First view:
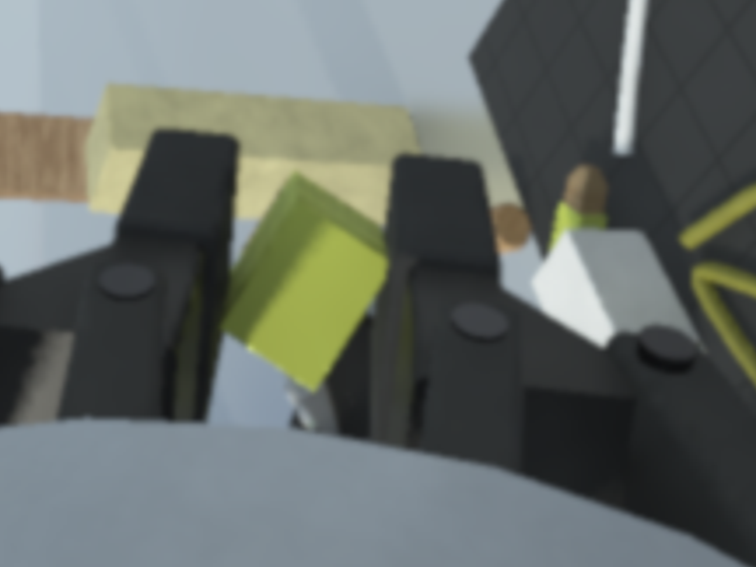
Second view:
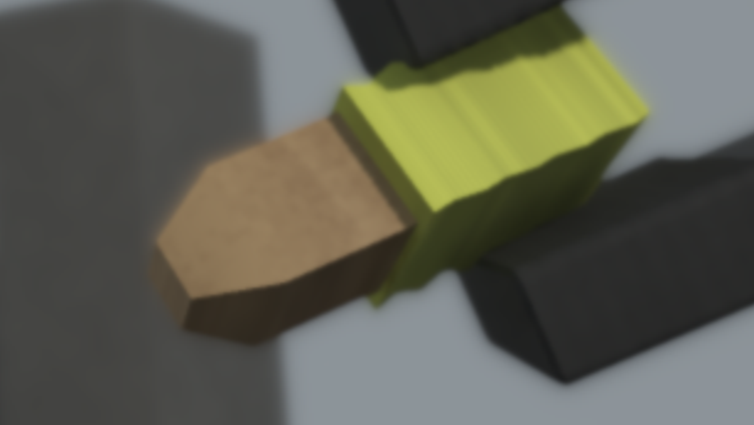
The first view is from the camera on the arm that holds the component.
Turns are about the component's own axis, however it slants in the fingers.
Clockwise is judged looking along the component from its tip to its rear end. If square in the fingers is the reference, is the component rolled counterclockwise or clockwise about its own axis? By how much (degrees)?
27 degrees counterclockwise
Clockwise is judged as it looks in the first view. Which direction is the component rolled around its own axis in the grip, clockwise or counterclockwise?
Clockwise
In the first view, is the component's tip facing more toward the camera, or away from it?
Away
